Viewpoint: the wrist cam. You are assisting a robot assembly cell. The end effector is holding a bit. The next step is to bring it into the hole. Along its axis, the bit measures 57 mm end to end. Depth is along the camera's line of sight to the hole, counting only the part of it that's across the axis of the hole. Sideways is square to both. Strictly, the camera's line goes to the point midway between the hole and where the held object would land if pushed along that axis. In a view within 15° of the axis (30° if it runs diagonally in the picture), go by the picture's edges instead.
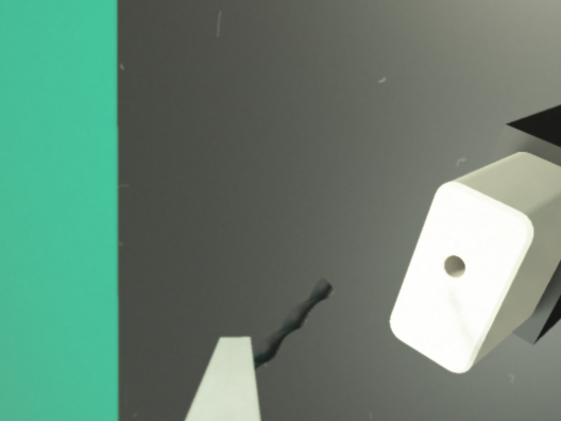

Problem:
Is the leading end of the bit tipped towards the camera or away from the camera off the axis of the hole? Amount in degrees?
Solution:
Towards, 13°

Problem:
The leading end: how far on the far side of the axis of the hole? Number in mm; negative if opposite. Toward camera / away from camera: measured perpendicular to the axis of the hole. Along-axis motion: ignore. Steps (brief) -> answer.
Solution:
Leading end at (328,285), hole at (453,267)
Gap along the axis ≈ 37.5 mm
Pushed straight in, it lands at (411,241)
Its miss has a component of 24.1 px away from the camera
Scale that way ≈ 3.32 px/mm
Offset = 24.1 / 3.32 = 7.3 mm
So: 7.3

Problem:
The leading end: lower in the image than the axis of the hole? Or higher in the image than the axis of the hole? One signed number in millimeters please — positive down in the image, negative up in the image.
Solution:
-11.2
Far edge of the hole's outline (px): (444,272)
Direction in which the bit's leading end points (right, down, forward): [0.61, -0.65, 0.46]
